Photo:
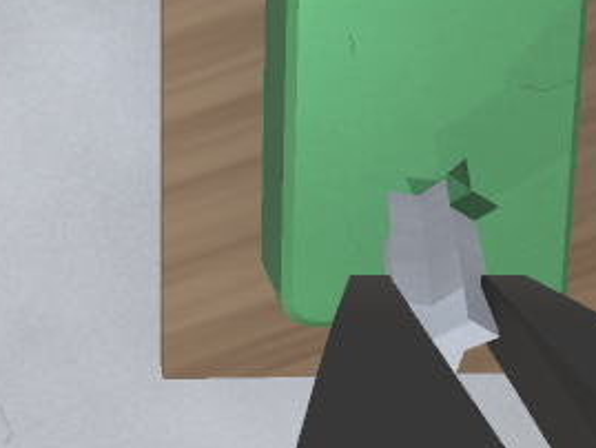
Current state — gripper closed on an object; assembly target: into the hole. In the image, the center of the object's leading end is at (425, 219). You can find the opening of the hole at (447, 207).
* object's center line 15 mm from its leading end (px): (433, 281)
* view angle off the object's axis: 27°
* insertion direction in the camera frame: [-0.04, -0.21, 0.98]
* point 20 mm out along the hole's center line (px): (498, 248)
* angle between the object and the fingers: 13°
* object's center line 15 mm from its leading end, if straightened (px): (462, 252)
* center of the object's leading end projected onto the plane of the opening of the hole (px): (409, 204)
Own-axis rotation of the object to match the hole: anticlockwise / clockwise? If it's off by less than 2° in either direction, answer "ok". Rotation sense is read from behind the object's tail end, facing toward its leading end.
ok
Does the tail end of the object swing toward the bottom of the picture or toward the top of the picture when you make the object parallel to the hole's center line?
up
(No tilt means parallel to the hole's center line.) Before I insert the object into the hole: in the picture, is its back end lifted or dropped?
Dropped
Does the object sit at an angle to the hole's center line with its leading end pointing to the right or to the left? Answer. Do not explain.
right
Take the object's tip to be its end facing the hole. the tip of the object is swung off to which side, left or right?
right
